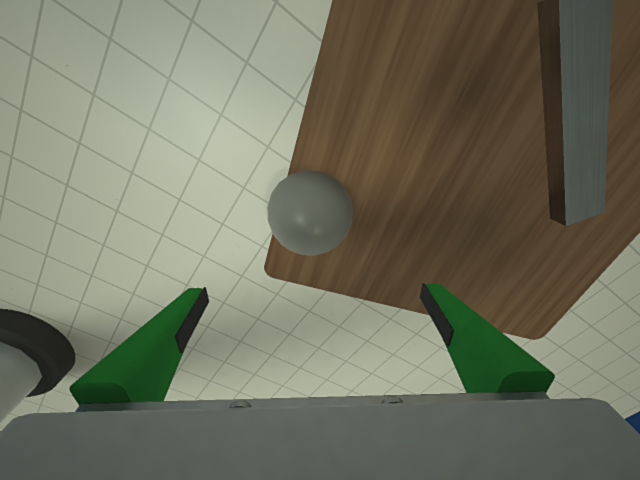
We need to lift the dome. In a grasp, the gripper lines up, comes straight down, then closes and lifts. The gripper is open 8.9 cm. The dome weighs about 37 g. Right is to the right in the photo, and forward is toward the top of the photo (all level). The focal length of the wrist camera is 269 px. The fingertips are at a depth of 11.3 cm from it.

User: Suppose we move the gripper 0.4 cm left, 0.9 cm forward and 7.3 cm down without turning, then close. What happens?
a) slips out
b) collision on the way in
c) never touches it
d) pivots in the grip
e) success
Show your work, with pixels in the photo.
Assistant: Open fingertips: (238, 211) and (376, 209)
Their height above the table: 2.0 cm
Way in: clear.
The fingers overlap it by 1.0 cm from their tips.
They meet a corner or a slope.
That's too steep for friction to hold.
Answer: a

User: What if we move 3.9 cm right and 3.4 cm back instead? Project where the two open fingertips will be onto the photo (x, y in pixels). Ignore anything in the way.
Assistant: (304, 350) and (489, 346)

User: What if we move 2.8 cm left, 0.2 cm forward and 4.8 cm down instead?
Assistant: (187, 240) and (343, 237)

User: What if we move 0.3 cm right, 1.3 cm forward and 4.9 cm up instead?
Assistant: (136, 380) and (514, 370)

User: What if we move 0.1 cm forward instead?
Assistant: (207, 292) and (420, 288)

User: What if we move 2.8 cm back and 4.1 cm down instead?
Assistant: (240, 288) and (388, 286)

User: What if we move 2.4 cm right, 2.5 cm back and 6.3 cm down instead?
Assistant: (283, 264) and (416, 262)

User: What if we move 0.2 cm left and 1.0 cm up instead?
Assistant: (192, 310) and (424, 306)

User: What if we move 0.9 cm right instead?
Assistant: (230, 293) and (442, 289)
